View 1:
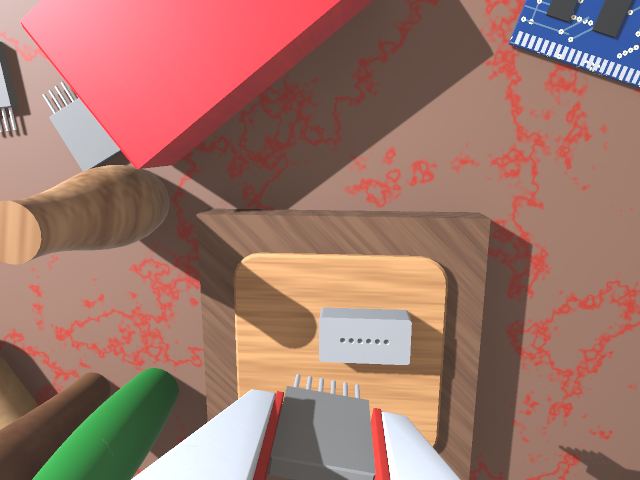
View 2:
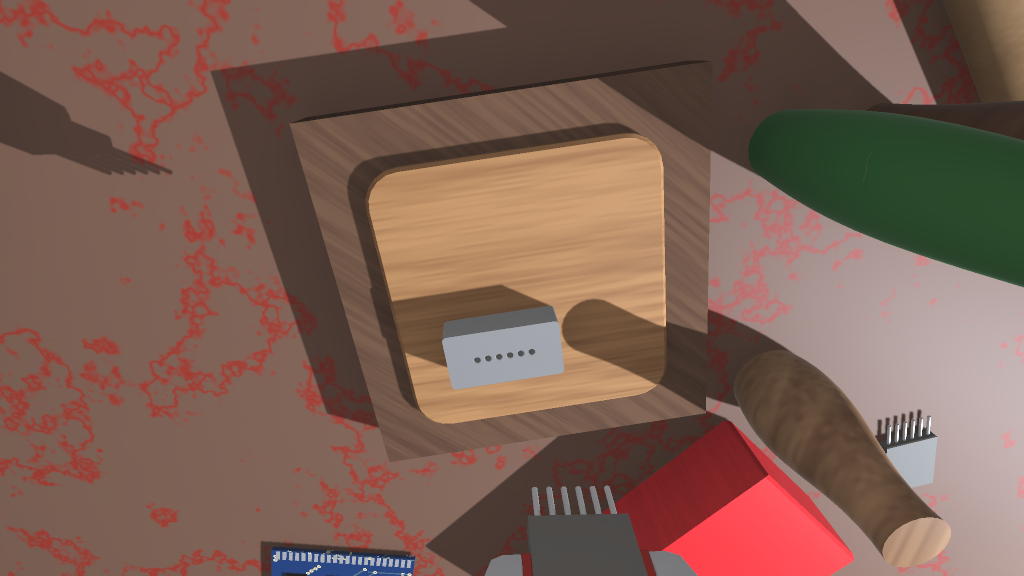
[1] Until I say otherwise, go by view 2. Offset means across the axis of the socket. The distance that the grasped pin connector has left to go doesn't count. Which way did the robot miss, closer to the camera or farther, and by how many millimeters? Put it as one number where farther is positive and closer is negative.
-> +7 mm
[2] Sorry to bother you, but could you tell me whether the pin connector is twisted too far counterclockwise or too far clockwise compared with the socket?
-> Clockwise
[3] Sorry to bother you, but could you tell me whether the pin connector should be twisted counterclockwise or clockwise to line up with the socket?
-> Counterclockwise
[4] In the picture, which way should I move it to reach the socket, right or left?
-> left
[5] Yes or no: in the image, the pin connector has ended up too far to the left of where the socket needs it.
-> No
